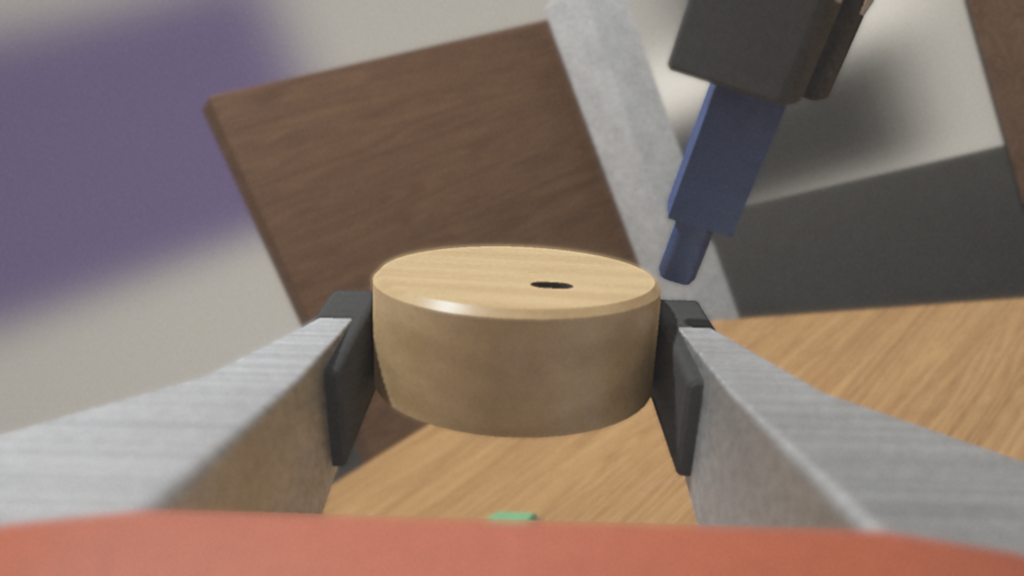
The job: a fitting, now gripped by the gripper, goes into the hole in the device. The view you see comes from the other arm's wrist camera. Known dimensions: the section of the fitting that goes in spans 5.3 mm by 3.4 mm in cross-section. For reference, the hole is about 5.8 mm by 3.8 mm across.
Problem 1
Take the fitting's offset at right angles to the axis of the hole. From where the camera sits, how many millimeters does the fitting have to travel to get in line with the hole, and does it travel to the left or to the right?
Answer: 16 mm, to the left
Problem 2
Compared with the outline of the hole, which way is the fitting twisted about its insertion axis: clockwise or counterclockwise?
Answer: It's twisted clockwise.
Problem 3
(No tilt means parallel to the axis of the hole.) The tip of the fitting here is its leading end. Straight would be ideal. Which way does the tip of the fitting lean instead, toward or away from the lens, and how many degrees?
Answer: Away from the lens, 10.3°
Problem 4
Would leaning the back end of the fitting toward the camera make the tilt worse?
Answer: Yes
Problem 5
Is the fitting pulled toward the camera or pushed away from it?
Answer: pushed
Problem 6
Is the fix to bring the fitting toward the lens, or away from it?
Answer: Toward the lens, 6 mm.
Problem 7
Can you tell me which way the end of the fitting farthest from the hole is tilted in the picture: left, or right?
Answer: Right
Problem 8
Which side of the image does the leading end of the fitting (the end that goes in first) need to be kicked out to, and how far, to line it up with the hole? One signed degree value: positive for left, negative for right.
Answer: -13.3°
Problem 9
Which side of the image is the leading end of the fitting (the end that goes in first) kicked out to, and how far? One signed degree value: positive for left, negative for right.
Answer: 13.3°
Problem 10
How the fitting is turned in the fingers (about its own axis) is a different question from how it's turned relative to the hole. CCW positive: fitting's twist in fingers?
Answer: +22.8°
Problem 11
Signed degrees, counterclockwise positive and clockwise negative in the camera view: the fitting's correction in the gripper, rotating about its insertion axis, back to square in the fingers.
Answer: -22.8°
